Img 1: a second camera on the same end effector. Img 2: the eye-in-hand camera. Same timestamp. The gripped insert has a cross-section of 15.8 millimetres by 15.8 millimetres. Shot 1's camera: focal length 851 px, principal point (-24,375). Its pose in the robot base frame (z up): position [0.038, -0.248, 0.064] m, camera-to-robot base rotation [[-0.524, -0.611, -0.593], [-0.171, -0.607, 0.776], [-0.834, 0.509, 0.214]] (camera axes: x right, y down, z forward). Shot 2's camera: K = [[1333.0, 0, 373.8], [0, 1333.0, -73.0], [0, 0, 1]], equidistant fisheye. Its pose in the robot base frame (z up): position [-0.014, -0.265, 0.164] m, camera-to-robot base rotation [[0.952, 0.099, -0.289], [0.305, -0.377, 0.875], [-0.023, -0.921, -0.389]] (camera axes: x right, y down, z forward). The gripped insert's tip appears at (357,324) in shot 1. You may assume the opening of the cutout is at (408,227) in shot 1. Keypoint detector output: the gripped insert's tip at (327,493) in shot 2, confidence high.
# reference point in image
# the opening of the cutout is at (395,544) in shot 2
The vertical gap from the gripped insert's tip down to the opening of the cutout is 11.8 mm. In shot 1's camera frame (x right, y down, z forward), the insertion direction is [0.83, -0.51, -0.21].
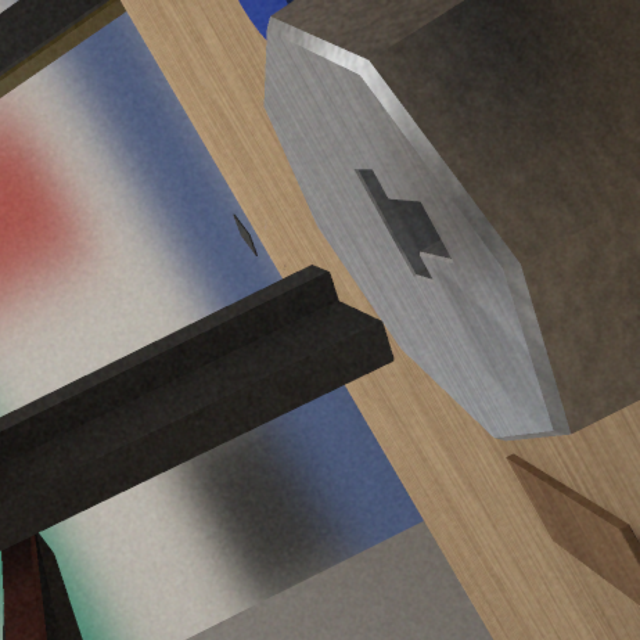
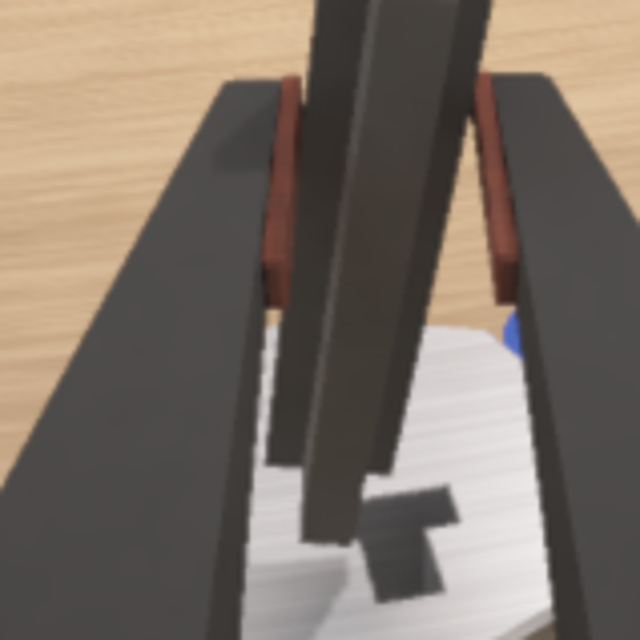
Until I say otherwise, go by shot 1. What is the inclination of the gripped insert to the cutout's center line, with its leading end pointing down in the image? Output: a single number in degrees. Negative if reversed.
4
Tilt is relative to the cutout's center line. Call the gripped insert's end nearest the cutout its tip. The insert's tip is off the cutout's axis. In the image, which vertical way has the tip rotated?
Down
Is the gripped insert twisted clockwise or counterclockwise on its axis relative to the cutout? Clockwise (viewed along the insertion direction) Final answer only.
clockwise
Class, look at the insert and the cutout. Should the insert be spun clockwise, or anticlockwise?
anticlockwise
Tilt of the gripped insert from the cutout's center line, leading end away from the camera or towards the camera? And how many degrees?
11 degrees away
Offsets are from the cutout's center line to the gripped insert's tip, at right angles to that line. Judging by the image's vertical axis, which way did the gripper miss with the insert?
Down
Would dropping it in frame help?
No
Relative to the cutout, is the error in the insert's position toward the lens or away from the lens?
Away from the lens
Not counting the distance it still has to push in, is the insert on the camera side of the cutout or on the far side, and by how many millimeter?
On the far side, 2 mm.
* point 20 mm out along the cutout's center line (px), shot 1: (275,305)
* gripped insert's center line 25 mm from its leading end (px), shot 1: (196,402)
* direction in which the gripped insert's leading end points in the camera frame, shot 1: [0.90, -0.44, -0.04]
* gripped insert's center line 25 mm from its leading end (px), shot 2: (349,364)
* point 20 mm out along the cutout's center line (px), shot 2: (393,437)
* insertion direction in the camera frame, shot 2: [0.02, 0.92, 0.39]
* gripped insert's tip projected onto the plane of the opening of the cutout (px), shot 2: (331,554)
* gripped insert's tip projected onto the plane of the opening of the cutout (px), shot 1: (437,279)
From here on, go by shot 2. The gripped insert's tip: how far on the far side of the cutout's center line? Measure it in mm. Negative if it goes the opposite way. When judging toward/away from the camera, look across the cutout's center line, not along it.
-1
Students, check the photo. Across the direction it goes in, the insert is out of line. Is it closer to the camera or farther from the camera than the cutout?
Closer
